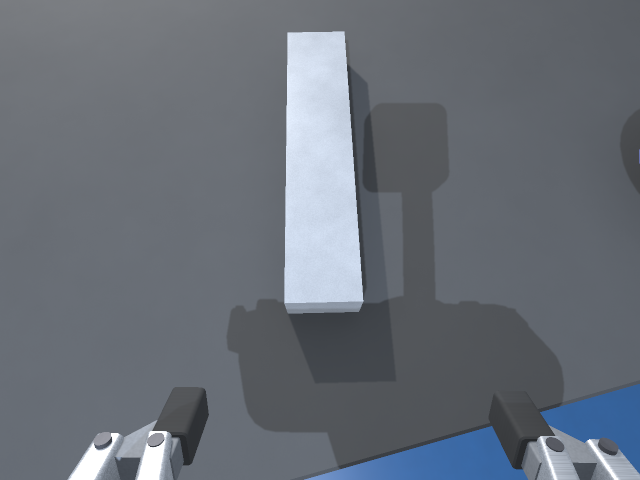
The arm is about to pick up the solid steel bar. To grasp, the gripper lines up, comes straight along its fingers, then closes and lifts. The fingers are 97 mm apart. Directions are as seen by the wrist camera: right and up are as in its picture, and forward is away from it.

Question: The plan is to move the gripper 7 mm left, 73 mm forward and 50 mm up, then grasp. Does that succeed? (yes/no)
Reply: no
